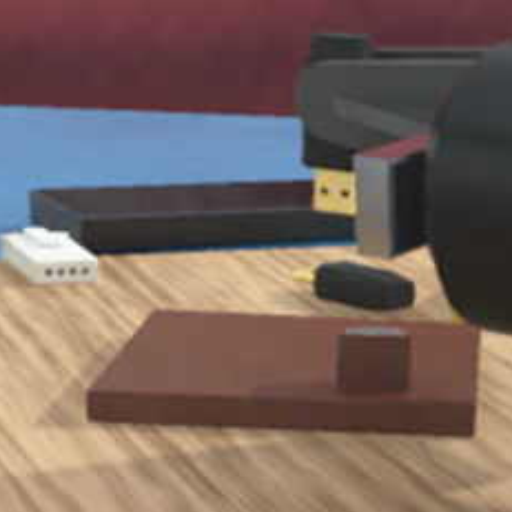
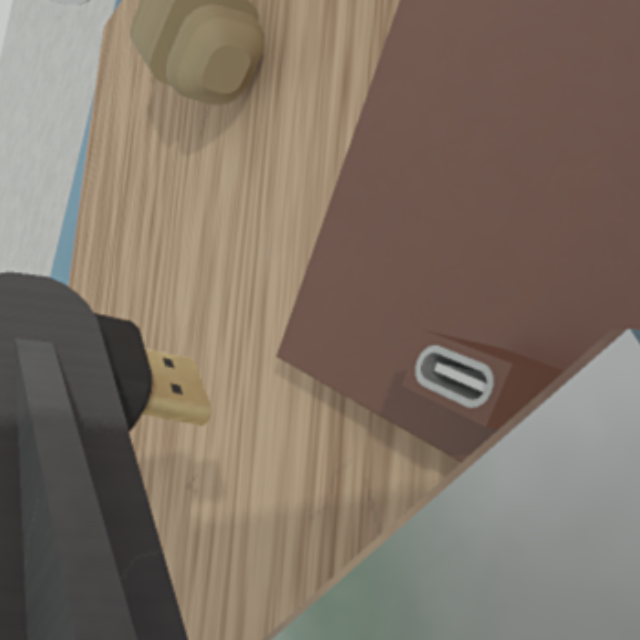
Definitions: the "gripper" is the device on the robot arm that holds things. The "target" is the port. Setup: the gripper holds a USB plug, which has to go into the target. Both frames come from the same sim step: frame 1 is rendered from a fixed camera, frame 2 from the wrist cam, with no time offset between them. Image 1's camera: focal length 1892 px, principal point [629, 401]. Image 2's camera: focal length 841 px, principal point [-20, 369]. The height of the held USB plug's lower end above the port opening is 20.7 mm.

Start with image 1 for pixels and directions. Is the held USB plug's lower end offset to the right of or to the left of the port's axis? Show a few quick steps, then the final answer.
Leading end at [338, 212], port at [375, 331]
Gap along the axis ≈ 20.7 mm
Pushed straight in, it lands at [335, 340]
Its miss has a component of 39.5 px left
Scale that way ≈ 6.27 px/mm
Offset = 39.5 / 6.27 = 6.3 mm
So: Left
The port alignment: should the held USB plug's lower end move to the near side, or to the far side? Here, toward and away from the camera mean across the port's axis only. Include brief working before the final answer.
Image 1: leading end at [338, 212], port at [375, 331]
Image 2: leading end at [198, 391], port at [452, 375]
Let g be the gap along the axis, d the offset away from image 1's camera, and s the offset to the right in image 1
s ≈ -6.3 mm
In image 1 it looks 18.4 mm out along the axis: 0.97 g + 0.23 d = 18.4
In image 2 it looks 6.7 mm across the axis (down is positive): -1.0 d + 0.07 s = 6.7
Solving: g = 20.7 mm, d = -7.1 mm
So: Far side
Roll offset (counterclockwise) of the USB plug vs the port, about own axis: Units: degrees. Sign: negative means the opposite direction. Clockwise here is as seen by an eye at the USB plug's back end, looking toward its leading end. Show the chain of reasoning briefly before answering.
Across its leading end, its midline runs from [315, 209] to [361, 215]
Matched to the port, that would run from [311, 211] to [364, 213]
So it's rolled about 25° clockwise
So: -25
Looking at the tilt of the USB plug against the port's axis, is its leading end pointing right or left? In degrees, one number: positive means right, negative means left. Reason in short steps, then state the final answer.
Leading end at [338, 212]
20 mm back along its center line: [340, 83]
If it were straight, that would be at [340, 83]
The difference has a component of 0.0 px right
At about 6.6 px/mm, that's 0.0 / 6.6 = 0.0 mm
Its back end leans asin(0.0 / 20) = 0° that way
So: 0
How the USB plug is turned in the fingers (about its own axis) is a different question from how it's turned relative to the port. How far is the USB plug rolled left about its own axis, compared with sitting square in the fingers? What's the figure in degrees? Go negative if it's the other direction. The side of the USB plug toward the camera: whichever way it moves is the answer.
-9
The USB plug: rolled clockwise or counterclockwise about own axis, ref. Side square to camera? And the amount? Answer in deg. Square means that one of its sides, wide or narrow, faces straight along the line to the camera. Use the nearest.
30° clockwise
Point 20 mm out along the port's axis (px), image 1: [378, 210]
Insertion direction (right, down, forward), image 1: [-0.06, 0.96, 0.26]
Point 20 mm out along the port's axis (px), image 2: [258, 332]
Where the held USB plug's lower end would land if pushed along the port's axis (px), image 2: [384, 429]
